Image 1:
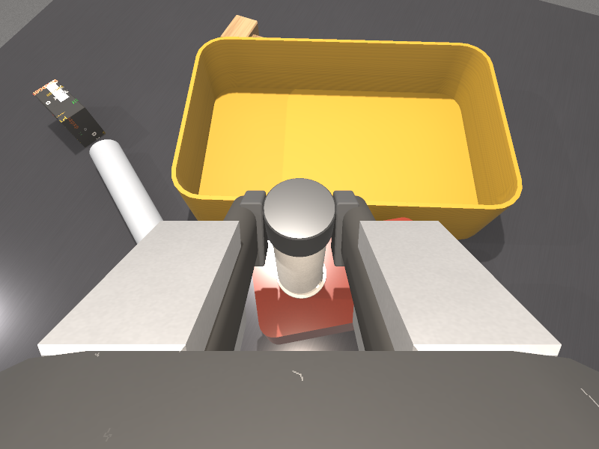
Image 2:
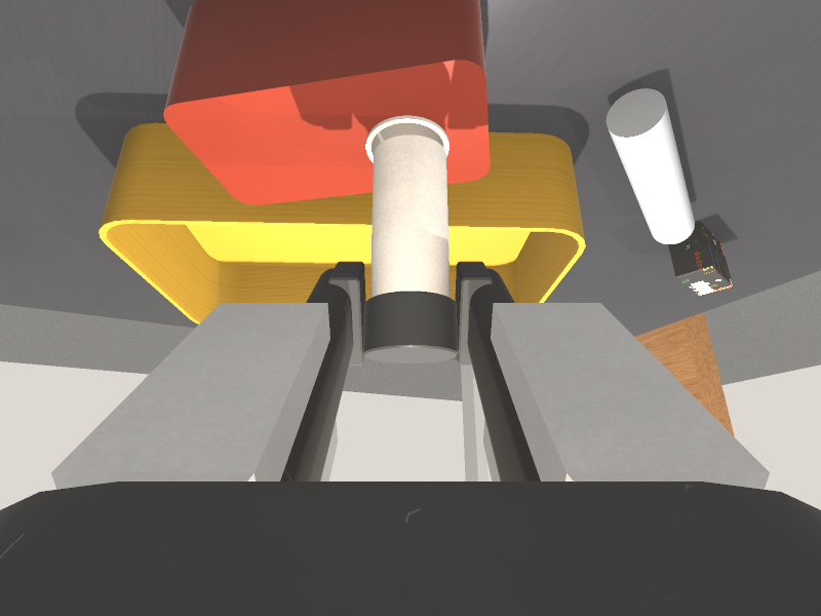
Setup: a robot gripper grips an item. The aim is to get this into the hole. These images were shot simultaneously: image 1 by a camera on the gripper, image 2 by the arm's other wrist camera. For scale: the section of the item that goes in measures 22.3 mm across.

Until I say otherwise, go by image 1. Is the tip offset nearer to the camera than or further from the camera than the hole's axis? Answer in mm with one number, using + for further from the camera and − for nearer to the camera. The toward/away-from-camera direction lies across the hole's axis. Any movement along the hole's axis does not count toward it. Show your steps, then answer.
Image 1: tip at [299, 272], hole at [301, 273]
Image 2: tip at [409, 157], hole at [407, 149]
Let g be the gap along the axis, d the offset away from image 1's camera, and s the offset to the right in image 1
s ≈ -0.7 mm
In image 1 it looks 0.4 mm out along the axis: 0.27 g + 0.96 d + 0.01 s = 0.4
In image 2 it looks 2.4 mm out along the axis: 0.76 g + 0.64 d = 2.4
Solving: g = 3.7 mm, d = -0.6 mm
Answer: -0.6
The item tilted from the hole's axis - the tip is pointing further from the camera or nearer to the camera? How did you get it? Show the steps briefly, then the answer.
Tip at [299, 272]
50 mm back along its center line: [299, 222]
If it were straight, that would be at [299, 235]
The difference has a component of 12.8 px further from the camera
At about 2.47 px/mm, that's 12.8 / 2.47 = 5.2 mm
Its rear end leans asin(5.2 / 50) = 6° that way, so its tip points nearer to the camera
Answer: Nearer
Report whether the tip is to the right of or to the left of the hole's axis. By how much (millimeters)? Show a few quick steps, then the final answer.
Tip at [299, 272], hole at [301, 273]
Gap along the axis ≈ 3.6 mm
Pushed straight in, it lands at [299, 274]
Its miss has a component of 1.4 px to the left
Scale that way ≈ 1.95 px/mm
Offset = 1.4 / 1.95 = 0.7 mm
Answer: Left, 0.7 mm
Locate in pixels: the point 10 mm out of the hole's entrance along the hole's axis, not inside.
[301, 267]
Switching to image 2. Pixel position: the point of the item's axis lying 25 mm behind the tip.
[410, 232]
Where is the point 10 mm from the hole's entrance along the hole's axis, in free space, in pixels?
[407, 176]
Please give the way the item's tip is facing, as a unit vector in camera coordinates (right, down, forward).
[0.00, -0.96, 0.27]
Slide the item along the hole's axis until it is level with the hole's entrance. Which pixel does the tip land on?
[409, 148]
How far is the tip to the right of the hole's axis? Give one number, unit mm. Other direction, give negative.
0.7
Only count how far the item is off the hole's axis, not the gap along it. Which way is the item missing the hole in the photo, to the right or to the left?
It's missing it to the right.
